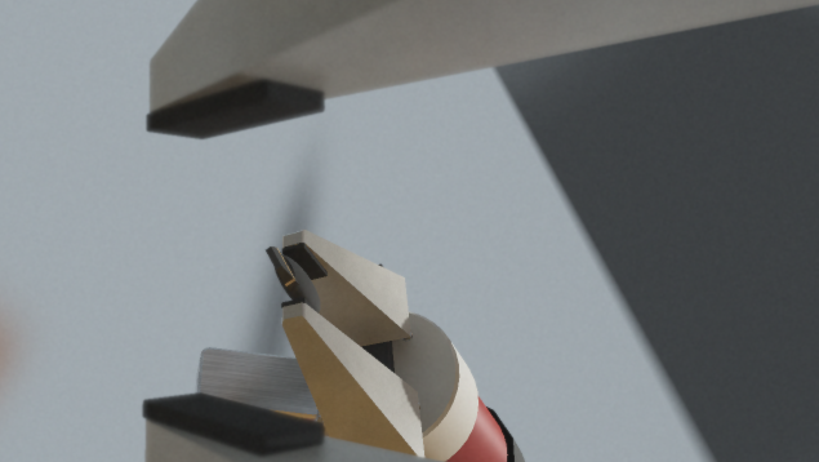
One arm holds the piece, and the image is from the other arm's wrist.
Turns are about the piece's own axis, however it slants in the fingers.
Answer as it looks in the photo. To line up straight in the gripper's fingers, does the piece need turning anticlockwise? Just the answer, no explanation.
no

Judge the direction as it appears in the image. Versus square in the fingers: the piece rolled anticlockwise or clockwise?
anticlockwise

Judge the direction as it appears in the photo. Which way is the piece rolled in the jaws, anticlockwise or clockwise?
anticlockwise

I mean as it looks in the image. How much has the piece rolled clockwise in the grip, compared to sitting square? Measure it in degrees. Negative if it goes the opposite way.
-24
